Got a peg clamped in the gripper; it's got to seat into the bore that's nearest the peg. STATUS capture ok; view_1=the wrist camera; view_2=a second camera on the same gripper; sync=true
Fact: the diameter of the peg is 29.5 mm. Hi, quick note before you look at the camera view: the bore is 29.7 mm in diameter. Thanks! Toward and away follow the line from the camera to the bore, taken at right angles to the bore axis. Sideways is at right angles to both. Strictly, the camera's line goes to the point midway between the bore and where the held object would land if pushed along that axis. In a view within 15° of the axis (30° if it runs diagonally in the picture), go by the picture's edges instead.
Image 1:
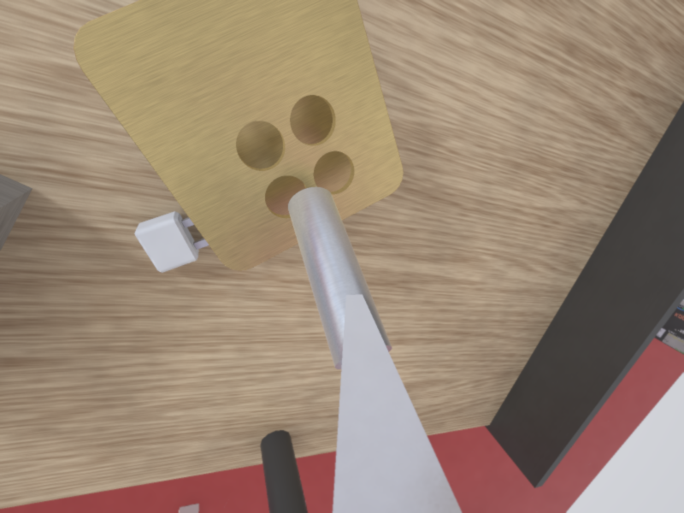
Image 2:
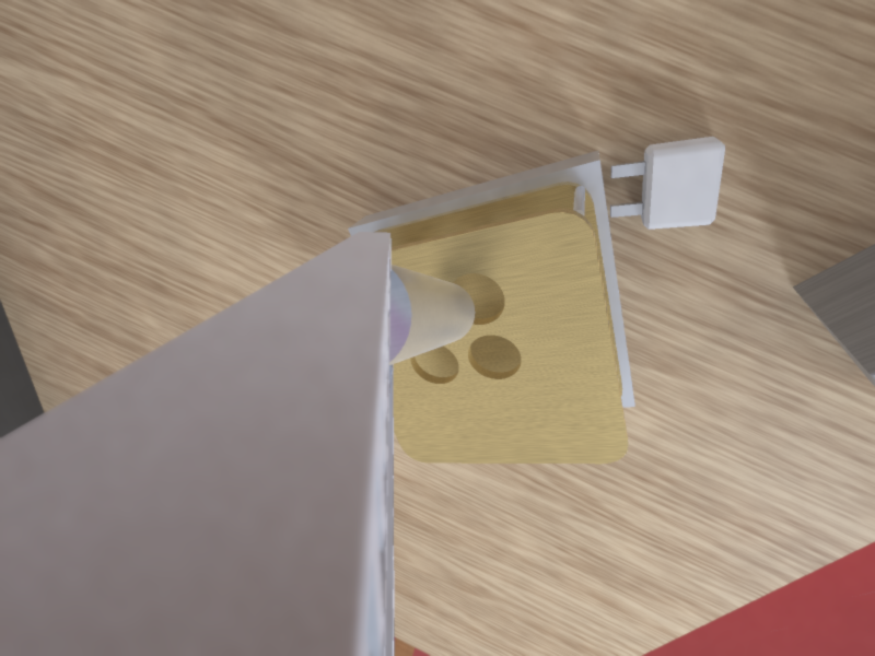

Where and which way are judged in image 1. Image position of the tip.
(310, 203)
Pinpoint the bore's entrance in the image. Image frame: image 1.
(287, 197)
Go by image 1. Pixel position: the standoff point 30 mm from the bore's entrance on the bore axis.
(297, 212)
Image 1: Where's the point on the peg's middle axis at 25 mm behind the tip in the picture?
(321, 234)
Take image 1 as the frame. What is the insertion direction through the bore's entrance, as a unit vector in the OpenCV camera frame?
[-0.34, -0.44, 0.83]
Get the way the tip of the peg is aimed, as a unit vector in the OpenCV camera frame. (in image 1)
[-0.30, -0.82, 0.49]
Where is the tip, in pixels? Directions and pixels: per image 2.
(444, 312)
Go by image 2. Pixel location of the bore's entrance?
(476, 300)
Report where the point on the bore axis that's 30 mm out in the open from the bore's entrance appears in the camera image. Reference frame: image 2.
(461, 330)
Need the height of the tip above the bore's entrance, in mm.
17.9
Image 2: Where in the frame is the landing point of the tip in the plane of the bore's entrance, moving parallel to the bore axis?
(454, 295)
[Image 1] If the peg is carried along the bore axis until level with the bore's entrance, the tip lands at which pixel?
(303, 195)
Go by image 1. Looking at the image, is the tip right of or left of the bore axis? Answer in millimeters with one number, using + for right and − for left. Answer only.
+11.6
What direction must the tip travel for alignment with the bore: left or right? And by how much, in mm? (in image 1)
11.6 mm left
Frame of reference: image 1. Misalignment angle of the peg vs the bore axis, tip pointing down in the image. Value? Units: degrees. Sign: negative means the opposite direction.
-29
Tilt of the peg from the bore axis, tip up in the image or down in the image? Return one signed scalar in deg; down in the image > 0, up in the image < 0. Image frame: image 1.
-29
